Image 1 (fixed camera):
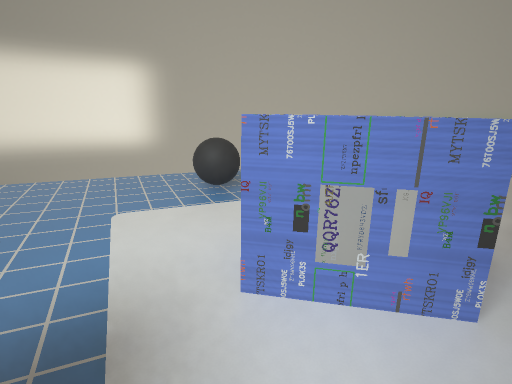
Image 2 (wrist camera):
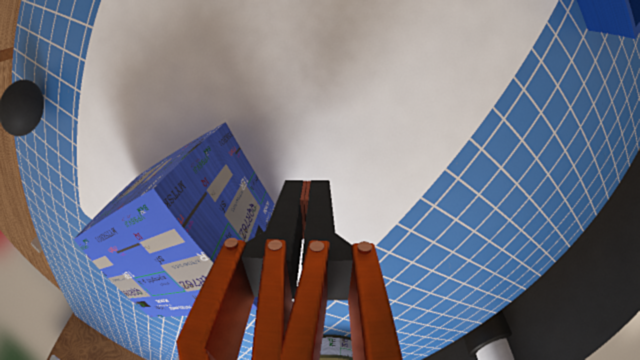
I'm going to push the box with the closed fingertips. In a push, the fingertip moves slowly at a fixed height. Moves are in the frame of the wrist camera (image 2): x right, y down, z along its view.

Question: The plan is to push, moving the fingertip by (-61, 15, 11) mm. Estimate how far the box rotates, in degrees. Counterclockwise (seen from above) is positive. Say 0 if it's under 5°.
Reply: 0

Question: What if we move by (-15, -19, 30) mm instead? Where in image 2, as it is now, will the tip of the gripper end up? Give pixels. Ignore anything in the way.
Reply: (285, 165)

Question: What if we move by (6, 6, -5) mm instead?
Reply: (319, 212)

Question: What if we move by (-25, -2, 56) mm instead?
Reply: (276, 190)

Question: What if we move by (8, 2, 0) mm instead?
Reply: (323, 203)
